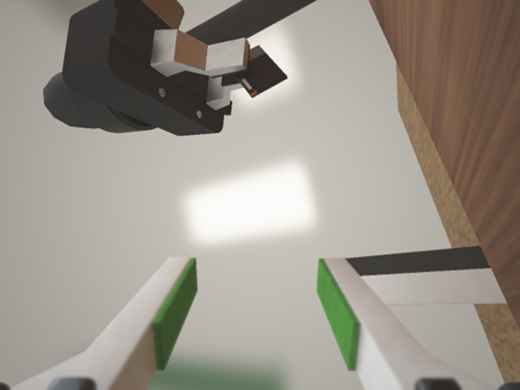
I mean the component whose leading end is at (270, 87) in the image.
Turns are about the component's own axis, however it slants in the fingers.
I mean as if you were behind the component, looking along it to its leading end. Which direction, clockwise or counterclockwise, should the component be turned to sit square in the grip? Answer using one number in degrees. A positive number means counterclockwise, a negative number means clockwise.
-25
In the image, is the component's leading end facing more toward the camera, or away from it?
Toward
